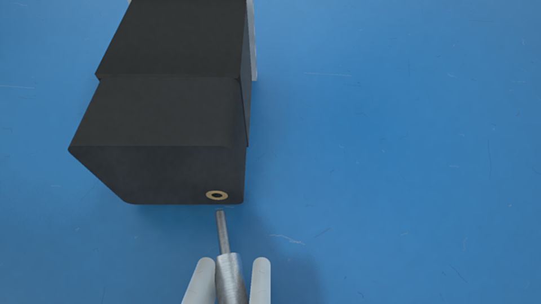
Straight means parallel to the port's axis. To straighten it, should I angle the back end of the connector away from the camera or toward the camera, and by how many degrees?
Away from the camera, 7 degrees

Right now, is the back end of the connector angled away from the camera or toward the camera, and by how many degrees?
Toward the camera, 7 degrees

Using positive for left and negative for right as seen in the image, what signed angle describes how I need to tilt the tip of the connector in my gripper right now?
-13°

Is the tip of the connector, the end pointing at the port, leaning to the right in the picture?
No

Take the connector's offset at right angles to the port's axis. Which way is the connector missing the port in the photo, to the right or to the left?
It's missing it to the right.

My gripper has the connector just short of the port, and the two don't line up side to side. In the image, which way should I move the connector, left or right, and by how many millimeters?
Left, 1.7 mm

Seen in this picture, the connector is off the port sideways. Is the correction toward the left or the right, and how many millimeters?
Toward the left, 1.7 mm

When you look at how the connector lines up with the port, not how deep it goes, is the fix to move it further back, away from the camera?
Yes

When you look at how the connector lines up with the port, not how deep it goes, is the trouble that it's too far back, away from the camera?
No
